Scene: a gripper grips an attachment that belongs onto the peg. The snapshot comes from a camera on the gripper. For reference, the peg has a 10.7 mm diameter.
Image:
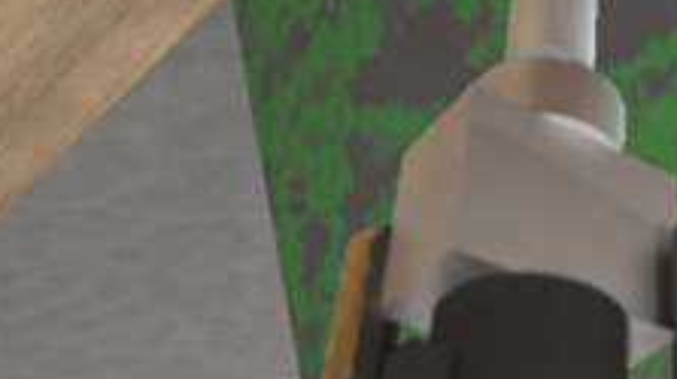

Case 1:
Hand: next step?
It's lined up and straight, so guide it straight on.
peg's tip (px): (548, 76)
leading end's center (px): (546, 107)
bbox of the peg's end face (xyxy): [503, 45, 593, 105]
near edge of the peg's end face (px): (550, 45)
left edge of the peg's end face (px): (503, 73)
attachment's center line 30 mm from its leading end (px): (530, 332)
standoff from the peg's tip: 4.9 mm
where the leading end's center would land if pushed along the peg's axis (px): (548, 76)
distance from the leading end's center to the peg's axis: 0.0 mm
